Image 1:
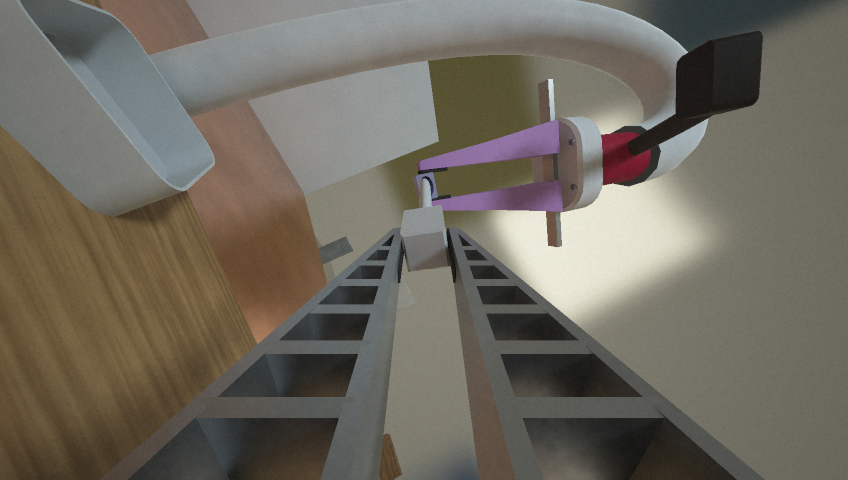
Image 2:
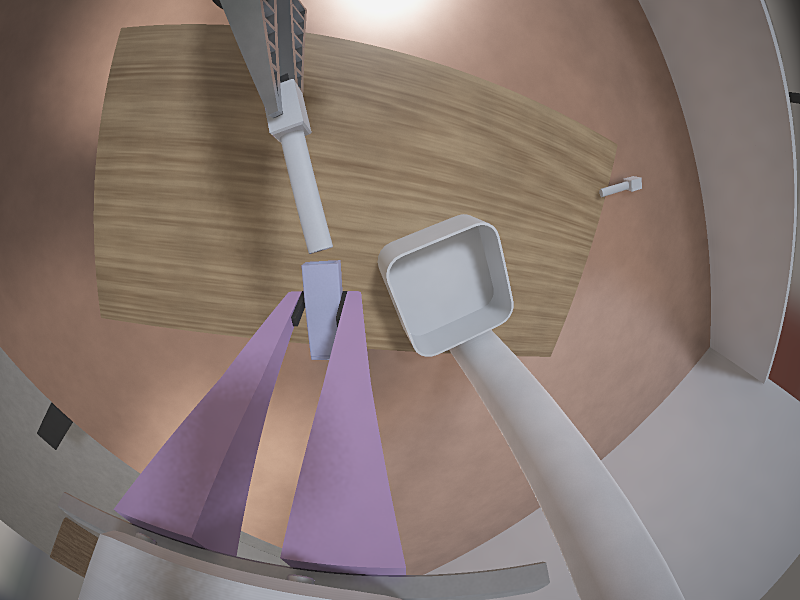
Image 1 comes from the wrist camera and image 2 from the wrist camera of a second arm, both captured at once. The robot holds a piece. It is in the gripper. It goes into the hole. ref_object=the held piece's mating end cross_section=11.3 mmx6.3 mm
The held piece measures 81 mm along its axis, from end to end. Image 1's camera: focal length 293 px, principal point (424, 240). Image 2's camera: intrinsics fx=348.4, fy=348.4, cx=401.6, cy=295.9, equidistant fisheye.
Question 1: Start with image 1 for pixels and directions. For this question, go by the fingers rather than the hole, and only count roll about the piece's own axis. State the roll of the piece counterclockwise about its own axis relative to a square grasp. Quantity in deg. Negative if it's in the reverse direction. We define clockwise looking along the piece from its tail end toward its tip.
9
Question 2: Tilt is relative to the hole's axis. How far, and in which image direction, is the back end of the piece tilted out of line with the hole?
5° to the left
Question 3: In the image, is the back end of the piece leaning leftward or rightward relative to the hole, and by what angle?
Leftward, 5°
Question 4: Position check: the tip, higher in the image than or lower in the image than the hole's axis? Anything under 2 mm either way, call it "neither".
neither
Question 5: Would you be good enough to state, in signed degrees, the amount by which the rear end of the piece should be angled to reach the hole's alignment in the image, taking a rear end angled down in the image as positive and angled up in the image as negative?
-15°
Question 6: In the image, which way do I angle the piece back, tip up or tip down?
Tip down
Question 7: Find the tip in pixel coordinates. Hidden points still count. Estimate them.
(425, 187)
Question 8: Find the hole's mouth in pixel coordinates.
(427, 186)
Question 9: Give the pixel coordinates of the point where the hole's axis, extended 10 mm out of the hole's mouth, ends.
(428, 186)
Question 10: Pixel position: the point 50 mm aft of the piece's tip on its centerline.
(425, 218)
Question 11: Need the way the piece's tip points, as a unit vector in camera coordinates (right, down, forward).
[0.00, -0.44, 0.90]
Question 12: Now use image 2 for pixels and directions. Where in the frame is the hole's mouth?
(321, 262)
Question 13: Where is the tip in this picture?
(321, 250)
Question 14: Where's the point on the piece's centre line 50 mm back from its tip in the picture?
(294, 146)
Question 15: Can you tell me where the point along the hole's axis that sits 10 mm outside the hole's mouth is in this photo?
(319, 239)
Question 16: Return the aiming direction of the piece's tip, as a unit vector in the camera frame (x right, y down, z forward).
[0.26, 0.96, 0.12]
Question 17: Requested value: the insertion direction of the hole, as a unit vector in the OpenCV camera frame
[0.03, 0.97, 0.24]
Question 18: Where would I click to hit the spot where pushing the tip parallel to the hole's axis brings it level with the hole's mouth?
(321, 262)
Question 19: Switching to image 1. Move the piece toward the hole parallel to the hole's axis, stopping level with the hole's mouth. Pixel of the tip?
(424, 187)
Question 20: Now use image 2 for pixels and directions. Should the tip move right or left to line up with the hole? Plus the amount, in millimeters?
left, 0.2 mm
